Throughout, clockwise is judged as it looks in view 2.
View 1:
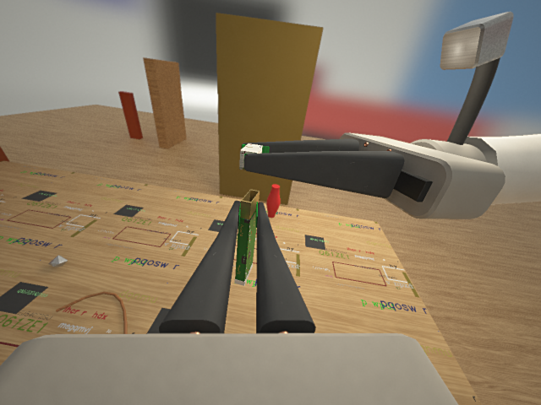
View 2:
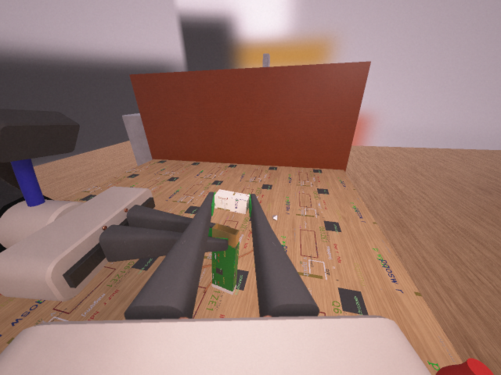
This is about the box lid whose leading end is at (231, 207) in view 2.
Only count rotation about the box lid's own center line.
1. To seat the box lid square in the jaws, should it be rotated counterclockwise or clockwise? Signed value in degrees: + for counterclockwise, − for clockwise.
16
